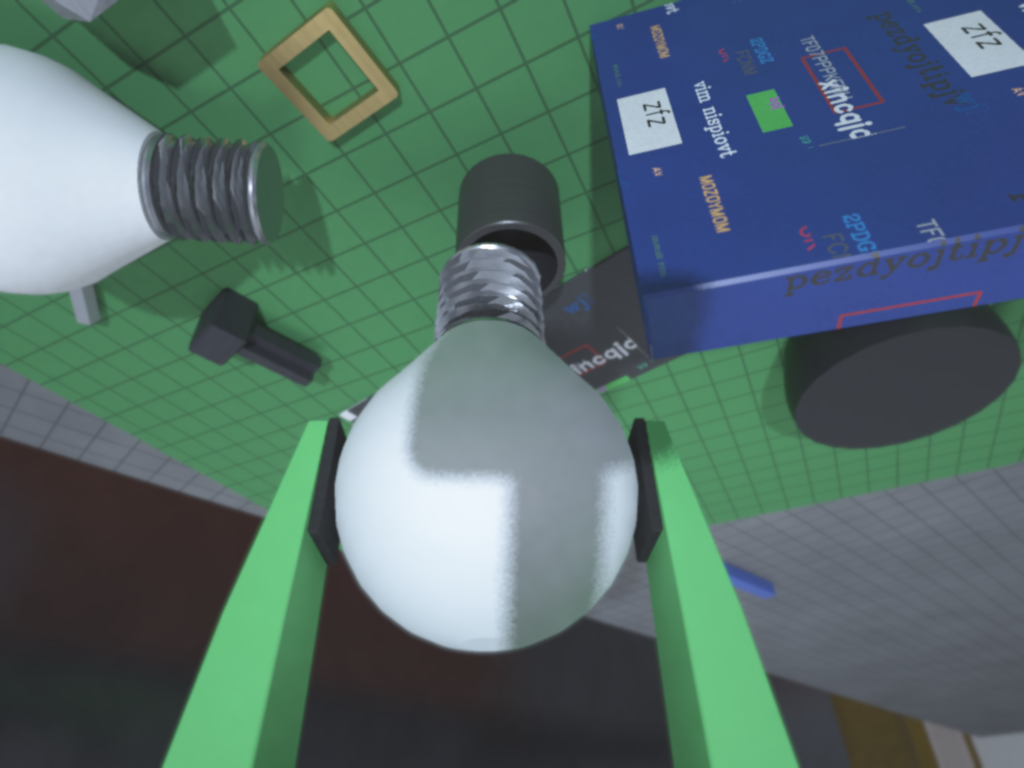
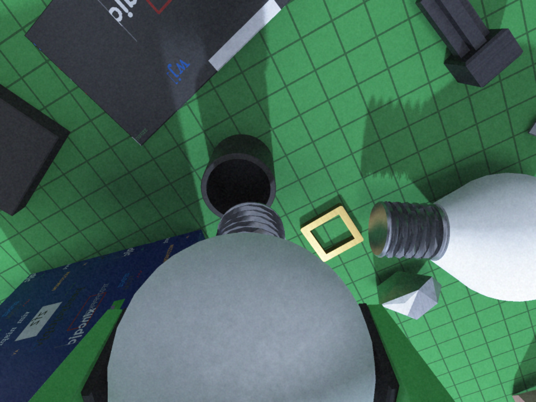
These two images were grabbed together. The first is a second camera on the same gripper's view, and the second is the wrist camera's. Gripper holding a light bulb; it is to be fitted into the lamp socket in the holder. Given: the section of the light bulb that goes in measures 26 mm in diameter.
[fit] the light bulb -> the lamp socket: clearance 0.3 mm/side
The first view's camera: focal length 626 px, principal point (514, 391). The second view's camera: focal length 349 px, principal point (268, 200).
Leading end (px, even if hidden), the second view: (251, 230)
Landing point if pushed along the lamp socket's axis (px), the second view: (252, 211)
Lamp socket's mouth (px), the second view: (238, 189)
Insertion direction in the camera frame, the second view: [-0.02, -0.42, 0.91]
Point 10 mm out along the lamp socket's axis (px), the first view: (510, 292)
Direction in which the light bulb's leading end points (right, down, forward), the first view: [-0.02, -0.80, 0.60]
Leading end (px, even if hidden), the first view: (490, 280)
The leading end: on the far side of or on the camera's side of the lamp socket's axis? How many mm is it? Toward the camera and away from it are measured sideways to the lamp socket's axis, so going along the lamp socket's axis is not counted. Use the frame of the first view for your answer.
Camera's side, 10.2 mm
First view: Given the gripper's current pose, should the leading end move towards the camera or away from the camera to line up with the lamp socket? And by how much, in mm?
Away, 10.2 mm
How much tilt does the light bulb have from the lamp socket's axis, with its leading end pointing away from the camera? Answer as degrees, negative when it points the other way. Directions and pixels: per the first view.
0
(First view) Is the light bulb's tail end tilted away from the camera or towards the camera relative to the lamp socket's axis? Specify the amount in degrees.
0°
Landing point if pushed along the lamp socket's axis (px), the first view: (490, 238)
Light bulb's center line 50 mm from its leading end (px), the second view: (246, 327)
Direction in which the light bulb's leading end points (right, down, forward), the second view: [-0.02, -0.42, 0.91]
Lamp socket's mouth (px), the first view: (510, 267)
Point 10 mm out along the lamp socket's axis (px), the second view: (236, 199)
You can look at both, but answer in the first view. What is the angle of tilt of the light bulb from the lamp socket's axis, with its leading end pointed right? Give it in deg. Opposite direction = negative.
0
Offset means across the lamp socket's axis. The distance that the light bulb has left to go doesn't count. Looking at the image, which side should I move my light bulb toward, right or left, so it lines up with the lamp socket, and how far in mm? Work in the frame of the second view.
Left, 6.6 mm
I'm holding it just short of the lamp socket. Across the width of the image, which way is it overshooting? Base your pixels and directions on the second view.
To the right.
